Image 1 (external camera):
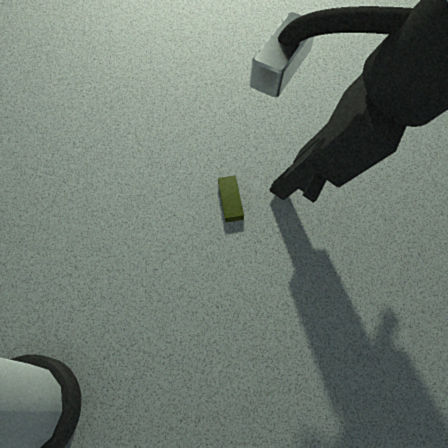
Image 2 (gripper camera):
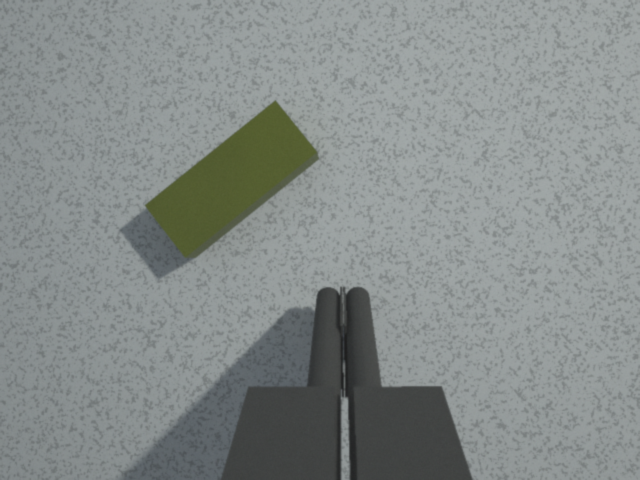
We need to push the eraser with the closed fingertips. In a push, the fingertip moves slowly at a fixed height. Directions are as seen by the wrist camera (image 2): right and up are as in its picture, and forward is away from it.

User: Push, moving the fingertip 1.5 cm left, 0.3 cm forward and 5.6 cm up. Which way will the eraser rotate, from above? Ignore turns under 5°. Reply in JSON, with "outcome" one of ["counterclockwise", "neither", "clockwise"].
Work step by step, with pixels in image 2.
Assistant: The push goes from (343, 318) to (294, 136).
In image 2, it goes mostly up.
The center of mass is at (234, 181).
The push's line passes right of the center of mass.
Pushing up, right of the center of mass, turns it counterclockwise.
Answer: {"outcome": "counterclockwise"}
